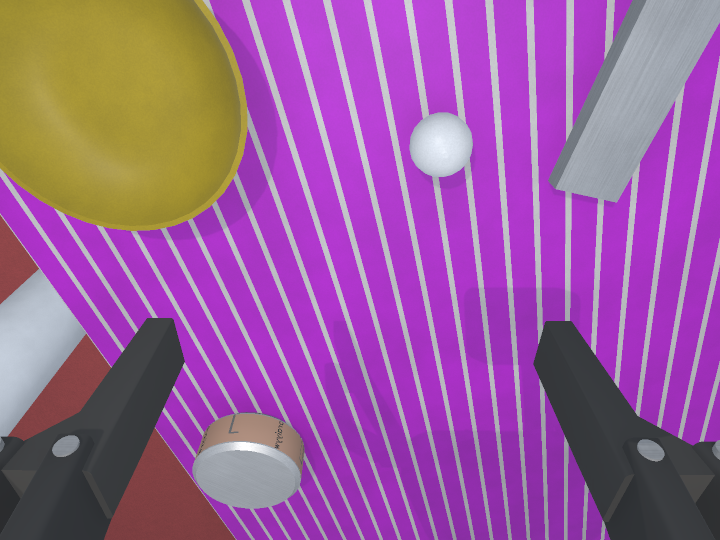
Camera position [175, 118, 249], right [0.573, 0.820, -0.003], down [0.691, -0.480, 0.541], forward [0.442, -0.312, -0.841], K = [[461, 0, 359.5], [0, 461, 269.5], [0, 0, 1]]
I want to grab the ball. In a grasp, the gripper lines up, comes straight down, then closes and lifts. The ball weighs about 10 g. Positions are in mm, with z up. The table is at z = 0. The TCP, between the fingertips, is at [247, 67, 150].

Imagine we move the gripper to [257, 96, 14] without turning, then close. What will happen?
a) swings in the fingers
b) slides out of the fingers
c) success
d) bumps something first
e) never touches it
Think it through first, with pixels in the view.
Open fingertips: [320, 153] and [515, 155]
Their height above the table: 14 mm
Way in: clear.
The fingers overlap it by 18 mm from their tips.
Width at the pads: 31 mm
Once gripped, the pads press on it head-on.
Weight: about 10 g
Center of mass: [440, 145], 6 mm horizontally from the middle of where it's gripped
The pads can hold that.
Answer: c
